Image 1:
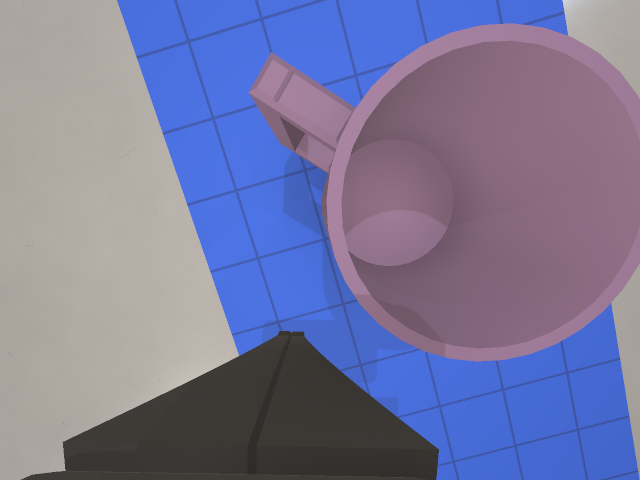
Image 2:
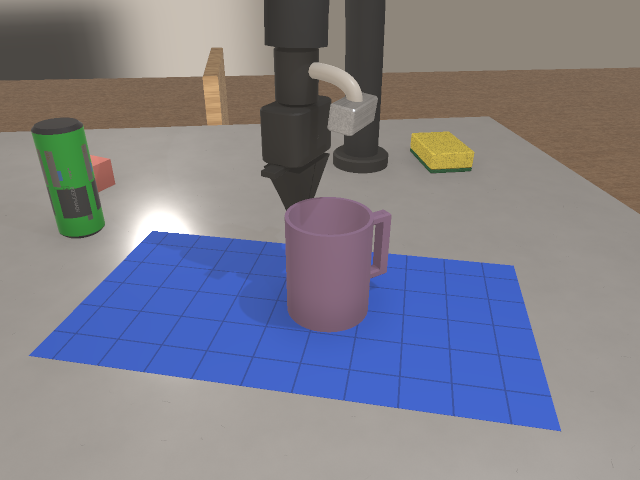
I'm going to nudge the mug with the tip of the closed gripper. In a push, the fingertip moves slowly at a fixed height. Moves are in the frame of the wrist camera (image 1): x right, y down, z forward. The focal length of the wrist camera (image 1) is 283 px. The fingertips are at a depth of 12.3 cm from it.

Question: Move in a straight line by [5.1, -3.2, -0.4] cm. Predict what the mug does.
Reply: It slides, and turns counterclockwise by about 40° (seen from above).
